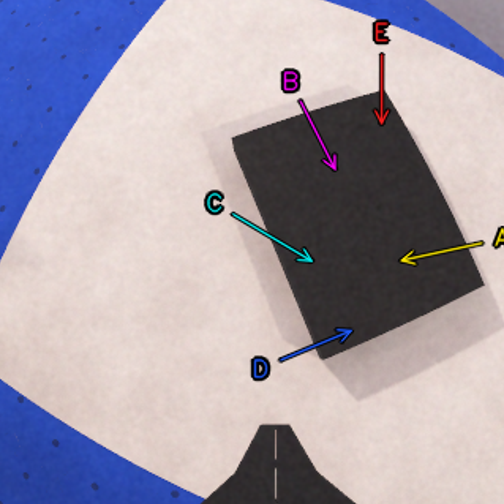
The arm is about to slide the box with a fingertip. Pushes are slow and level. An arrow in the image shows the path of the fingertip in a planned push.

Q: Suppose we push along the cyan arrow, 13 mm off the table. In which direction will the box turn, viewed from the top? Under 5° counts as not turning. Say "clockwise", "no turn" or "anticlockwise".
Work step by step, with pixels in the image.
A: The push goes from [232, 214] to [311, 260].
In the image, it goes mostly right.
The center of mass is at [357, 213].
The push's line passes below the center of mass.
Pushing right, below the center of mass, turns it counterclockwise.
Answer: anticlockwise
